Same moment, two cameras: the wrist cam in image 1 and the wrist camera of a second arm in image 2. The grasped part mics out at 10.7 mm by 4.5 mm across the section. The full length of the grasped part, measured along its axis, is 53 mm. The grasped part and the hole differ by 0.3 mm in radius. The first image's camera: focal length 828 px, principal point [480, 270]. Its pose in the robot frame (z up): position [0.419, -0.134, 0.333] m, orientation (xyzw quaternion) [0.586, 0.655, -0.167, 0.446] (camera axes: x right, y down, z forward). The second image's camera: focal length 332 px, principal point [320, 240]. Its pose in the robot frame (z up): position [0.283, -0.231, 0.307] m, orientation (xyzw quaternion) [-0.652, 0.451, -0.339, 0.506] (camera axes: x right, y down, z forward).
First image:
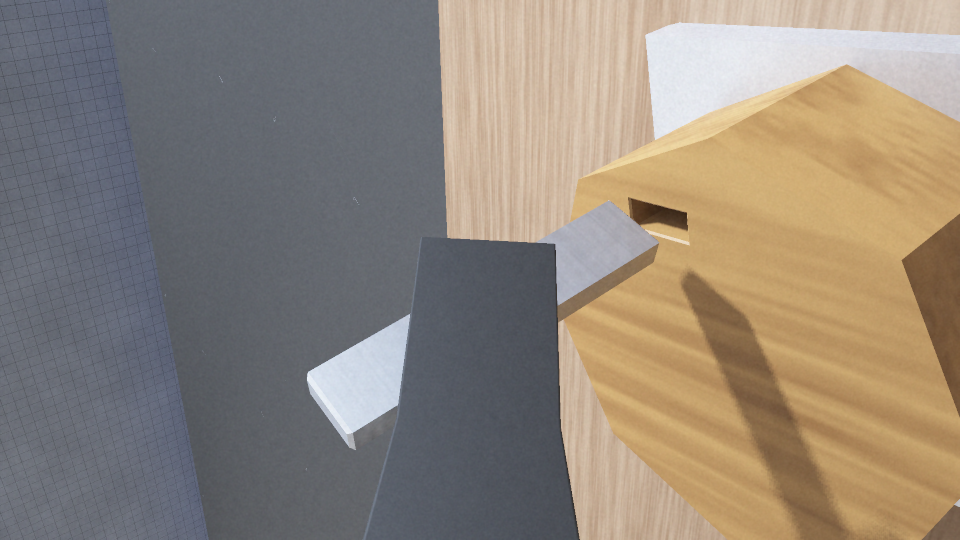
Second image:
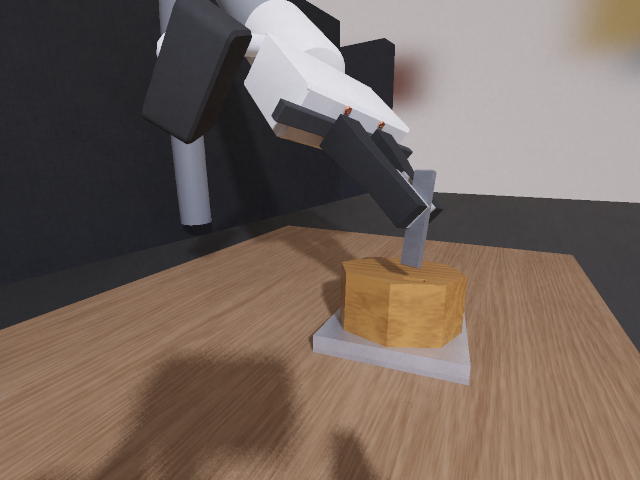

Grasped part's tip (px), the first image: [633, 229]
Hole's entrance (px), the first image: [657, 220]
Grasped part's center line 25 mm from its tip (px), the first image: [505, 306]
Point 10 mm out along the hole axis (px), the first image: [615, 245]
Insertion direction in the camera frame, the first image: [0.76, -0.42, 0.49]
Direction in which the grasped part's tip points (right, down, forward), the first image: [0.79, -0.45, 0.41]
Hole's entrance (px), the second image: [413, 279]
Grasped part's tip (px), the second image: [410, 266]
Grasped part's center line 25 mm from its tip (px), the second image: [417, 222]
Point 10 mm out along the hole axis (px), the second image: [415, 262]
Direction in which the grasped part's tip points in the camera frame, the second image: [-0.12, 0.99, 0.11]
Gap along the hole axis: 0.77 cm
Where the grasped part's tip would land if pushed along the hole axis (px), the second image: [409, 279]
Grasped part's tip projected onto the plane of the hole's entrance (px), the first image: [667, 210]
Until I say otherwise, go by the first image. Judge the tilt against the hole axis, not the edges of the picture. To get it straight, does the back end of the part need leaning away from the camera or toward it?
Toward the camera
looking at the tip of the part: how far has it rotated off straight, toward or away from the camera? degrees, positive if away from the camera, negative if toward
-6°
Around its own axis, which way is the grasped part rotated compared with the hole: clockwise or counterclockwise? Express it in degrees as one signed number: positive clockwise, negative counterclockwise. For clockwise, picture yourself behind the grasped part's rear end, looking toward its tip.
25
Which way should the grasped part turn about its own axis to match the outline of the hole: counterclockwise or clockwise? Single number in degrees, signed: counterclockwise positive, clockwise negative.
25
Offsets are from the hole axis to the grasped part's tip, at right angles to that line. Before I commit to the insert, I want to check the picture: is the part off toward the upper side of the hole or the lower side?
It's off toward the upper side in the picture.
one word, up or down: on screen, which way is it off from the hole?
up
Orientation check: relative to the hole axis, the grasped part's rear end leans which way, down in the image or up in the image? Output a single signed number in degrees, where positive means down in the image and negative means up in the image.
1
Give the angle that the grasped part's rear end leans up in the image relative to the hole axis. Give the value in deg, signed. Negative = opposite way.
-1
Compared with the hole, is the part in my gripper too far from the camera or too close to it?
It's too close to the camera.
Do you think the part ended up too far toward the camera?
Yes
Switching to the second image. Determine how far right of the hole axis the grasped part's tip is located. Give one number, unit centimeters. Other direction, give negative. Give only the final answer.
-0.23
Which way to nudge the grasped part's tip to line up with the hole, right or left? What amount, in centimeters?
0.23 cm right
